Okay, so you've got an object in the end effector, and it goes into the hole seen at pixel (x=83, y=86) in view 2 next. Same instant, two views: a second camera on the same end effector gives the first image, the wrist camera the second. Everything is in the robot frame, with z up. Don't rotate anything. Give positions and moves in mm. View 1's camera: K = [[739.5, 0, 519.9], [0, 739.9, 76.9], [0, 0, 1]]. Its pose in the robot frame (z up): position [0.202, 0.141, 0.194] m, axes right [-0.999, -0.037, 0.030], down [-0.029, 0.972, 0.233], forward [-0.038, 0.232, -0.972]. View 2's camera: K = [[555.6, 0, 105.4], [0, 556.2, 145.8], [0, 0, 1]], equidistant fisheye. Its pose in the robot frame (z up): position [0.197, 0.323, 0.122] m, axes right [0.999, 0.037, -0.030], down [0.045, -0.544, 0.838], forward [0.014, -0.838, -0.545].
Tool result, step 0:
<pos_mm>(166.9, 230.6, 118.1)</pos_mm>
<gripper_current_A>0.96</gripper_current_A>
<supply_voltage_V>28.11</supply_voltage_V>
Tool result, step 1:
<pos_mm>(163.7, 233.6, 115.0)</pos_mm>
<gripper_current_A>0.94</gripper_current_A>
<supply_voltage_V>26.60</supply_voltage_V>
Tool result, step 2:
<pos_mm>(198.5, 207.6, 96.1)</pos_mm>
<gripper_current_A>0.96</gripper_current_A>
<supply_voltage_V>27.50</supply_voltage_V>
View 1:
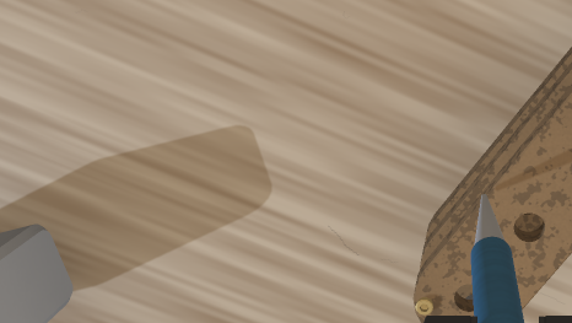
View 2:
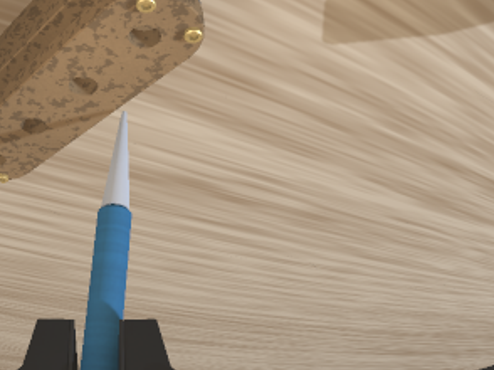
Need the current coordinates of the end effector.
(198.5, 207.6, 96.1)
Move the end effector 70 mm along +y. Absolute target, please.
(198.5, 277.6, 96.1)
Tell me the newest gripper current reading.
0.96 A
